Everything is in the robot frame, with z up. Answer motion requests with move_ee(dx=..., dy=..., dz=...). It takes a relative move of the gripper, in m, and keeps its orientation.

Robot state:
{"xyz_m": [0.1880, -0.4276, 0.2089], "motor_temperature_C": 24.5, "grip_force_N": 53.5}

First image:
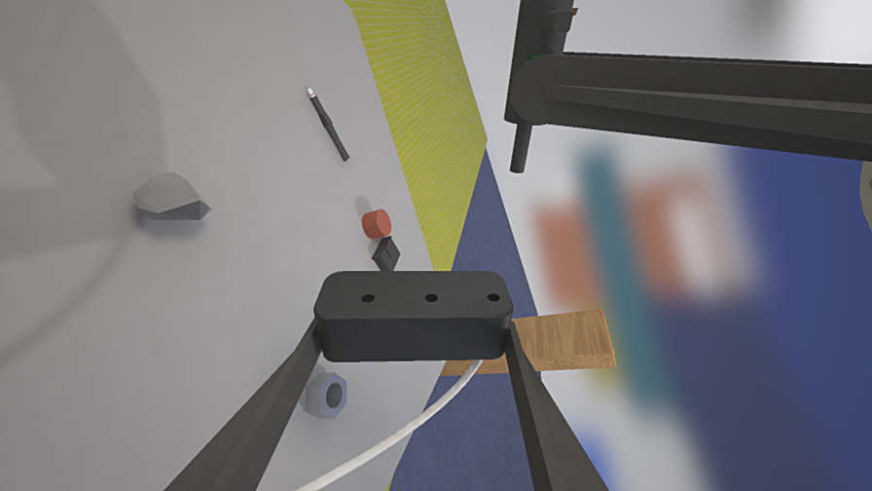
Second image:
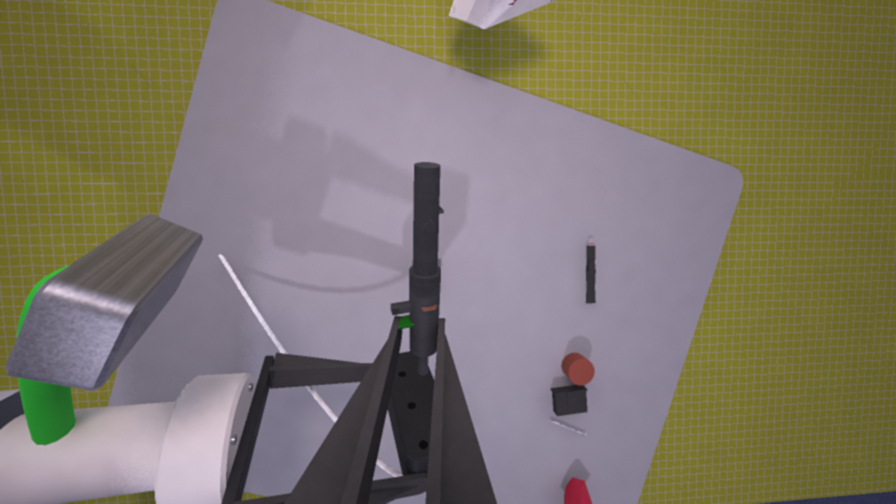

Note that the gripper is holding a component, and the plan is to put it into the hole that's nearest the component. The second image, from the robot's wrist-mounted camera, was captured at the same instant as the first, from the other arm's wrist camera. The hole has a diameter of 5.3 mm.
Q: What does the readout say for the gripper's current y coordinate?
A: -0.4276
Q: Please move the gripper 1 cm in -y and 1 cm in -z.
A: move_ee(dx=0.0000, dy=-0.0100, dz=-0.0100)
